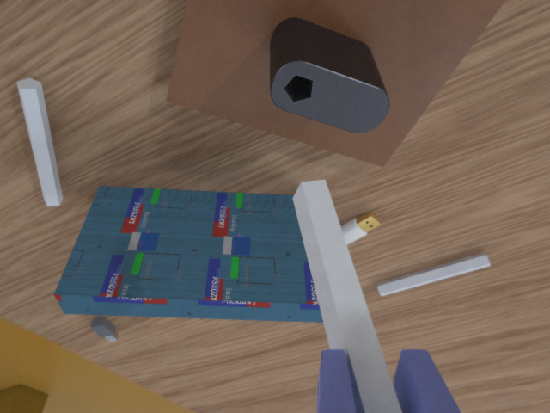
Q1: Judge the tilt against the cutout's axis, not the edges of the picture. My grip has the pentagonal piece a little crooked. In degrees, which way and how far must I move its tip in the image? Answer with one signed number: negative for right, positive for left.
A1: -8°
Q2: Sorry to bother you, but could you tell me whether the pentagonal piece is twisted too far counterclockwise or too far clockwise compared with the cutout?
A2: Counterclockwise
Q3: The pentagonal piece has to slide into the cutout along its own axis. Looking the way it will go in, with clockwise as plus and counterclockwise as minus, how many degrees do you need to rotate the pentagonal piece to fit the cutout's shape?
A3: +20°
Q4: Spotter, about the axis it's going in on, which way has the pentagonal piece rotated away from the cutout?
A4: Counterclockwise
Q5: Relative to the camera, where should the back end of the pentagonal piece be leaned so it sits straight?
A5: Toward the camera
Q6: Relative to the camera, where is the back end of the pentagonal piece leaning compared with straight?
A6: Away from the camera
